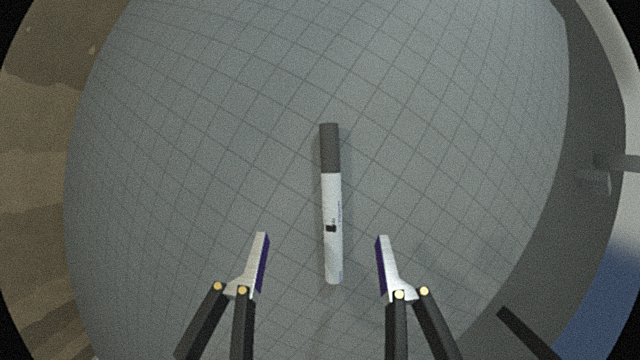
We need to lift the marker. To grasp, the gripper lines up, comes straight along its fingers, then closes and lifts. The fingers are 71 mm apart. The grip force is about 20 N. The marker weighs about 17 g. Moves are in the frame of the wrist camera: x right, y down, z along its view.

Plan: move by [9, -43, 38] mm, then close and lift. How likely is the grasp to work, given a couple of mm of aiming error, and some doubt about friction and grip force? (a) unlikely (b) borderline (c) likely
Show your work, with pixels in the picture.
Open fingertips: [289, 173] and [375, 175]
Their height above the table: 10 mm
Way in: clear.
The fingers overlap it by 11 mm from their tips.
Width at the pads: 15 mm
Once gripped, the pads press on it head-on.
Weight: about 17 g
Center of mass: [332, 208]
The pads can hold that.
Answer: c

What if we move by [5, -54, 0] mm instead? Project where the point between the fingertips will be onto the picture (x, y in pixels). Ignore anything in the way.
[330, 156]

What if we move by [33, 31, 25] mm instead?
[362, 267]

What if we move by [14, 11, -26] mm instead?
[347, 272]

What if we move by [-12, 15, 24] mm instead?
[306, 250]

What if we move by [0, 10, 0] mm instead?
[322, 254]

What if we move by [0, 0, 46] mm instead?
[321, 225]

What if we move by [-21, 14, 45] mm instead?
[297, 240]
